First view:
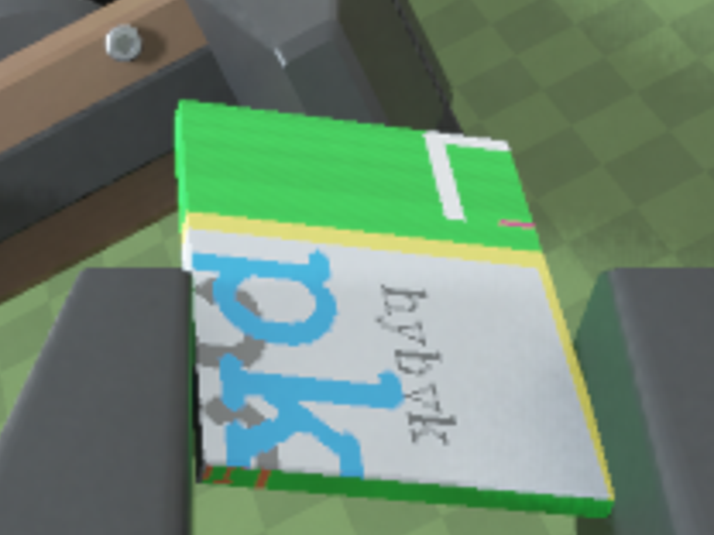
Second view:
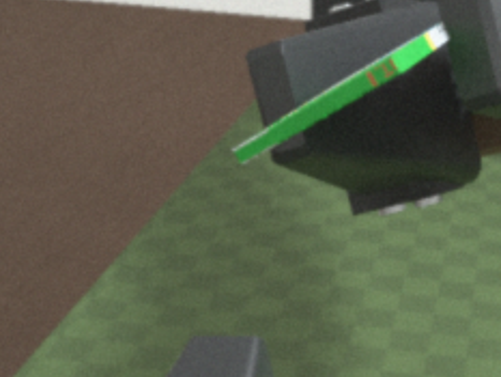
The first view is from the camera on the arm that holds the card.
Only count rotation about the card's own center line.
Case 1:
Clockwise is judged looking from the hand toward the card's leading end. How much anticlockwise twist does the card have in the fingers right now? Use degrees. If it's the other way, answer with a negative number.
-12
